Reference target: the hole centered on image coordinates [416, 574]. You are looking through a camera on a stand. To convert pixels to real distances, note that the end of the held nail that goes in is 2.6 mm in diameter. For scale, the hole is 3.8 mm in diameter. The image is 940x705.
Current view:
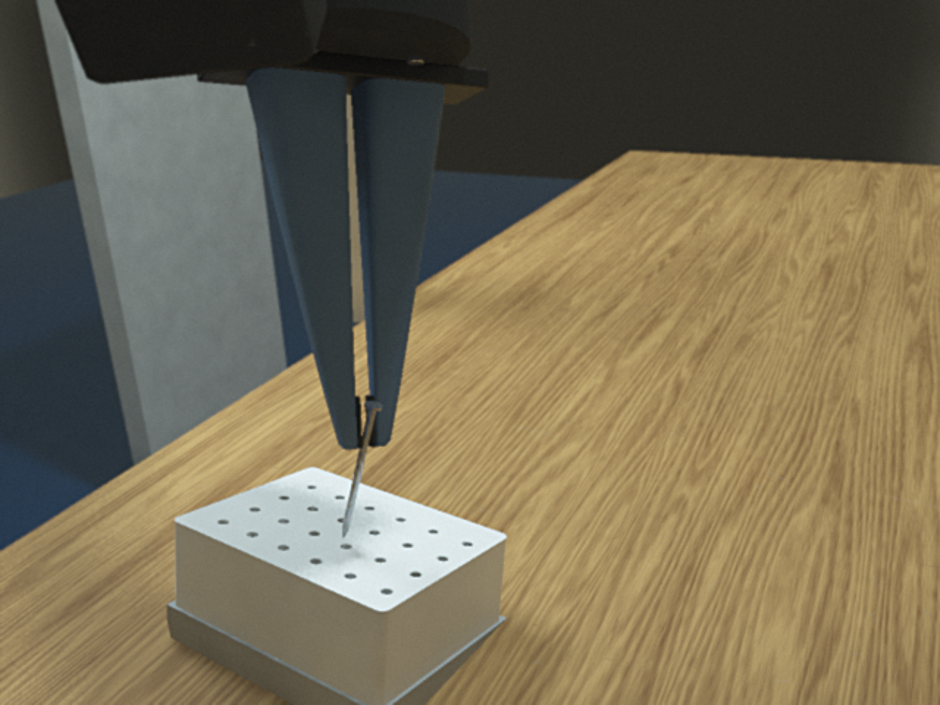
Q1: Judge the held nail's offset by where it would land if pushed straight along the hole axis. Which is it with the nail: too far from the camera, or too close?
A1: Too far from the camera, 15.2 mm.
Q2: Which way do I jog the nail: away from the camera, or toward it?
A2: toward
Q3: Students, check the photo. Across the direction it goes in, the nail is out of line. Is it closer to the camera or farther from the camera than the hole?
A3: Farther
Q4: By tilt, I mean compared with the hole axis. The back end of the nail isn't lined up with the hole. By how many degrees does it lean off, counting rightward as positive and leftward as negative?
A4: +9°
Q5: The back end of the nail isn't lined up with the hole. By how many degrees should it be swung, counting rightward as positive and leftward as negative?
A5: -9°
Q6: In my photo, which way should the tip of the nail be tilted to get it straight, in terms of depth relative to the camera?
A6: Toward the camera
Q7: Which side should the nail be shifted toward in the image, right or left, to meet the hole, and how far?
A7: Right, 23.7 mm
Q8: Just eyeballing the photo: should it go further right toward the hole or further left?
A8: It should go further right.
